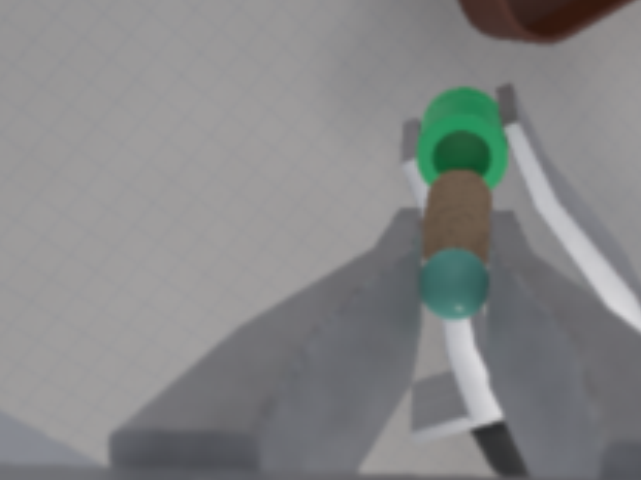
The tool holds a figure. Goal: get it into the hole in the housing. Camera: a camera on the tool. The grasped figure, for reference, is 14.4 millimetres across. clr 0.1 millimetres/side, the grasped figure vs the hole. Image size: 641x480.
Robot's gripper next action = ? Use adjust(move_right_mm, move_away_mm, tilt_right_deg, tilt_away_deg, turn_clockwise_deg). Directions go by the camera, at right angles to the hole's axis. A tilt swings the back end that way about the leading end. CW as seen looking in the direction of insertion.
adjust(0.0, 0.0, 0, 0, 0)
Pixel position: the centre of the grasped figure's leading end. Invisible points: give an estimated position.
(459, 199)
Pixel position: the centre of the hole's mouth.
(461, 158)
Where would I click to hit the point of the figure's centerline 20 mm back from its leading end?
(457, 241)
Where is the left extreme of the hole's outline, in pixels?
(432, 156)
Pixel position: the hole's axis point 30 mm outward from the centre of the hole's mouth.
(458, 210)
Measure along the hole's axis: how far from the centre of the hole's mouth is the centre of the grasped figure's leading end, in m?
0.0243 m
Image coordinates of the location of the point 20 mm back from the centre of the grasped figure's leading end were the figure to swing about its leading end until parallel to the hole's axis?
(457, 241)
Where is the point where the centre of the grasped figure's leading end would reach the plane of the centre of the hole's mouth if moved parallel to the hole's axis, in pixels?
(462, 158)
